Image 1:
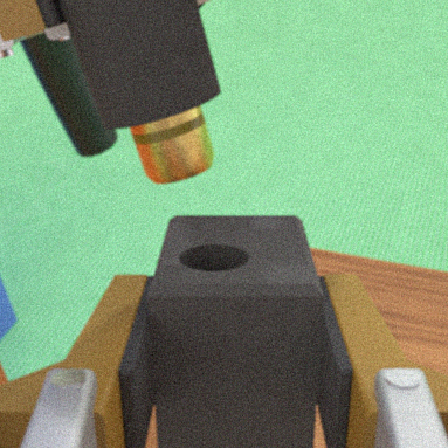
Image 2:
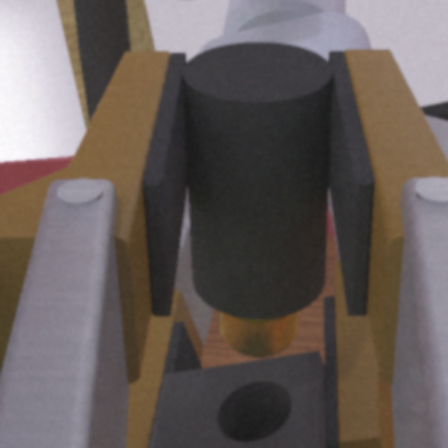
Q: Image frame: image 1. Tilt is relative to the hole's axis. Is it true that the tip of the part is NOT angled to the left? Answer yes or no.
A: yes
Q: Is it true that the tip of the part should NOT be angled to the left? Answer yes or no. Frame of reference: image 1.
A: no
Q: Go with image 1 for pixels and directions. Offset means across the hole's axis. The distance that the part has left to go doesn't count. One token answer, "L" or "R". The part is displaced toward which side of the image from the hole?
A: L
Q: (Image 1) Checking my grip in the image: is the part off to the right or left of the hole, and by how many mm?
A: Left, 5.5 mm
